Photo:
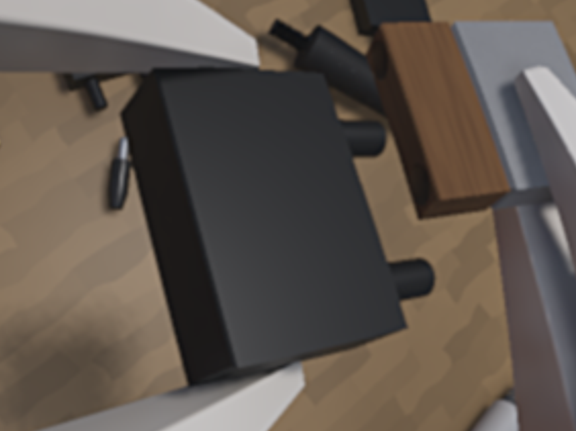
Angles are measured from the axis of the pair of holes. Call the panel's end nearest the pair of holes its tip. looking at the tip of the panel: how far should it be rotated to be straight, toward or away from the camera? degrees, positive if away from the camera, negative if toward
-22°

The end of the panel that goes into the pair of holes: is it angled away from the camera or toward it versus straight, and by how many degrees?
Away from the camera, 22°

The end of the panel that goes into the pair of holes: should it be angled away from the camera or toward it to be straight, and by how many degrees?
Toward the camera, 22°

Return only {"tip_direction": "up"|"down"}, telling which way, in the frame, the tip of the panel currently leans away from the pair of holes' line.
{"tip_direction": "down"}

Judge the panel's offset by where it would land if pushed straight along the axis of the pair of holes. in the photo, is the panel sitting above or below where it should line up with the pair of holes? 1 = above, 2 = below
2

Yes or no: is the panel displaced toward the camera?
Yes

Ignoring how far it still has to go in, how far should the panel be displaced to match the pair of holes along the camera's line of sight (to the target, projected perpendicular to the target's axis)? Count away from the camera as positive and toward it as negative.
+5.9 mm

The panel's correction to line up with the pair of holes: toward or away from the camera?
Away

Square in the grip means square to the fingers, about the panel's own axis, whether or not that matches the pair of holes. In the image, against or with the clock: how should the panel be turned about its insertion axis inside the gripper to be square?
with the clock
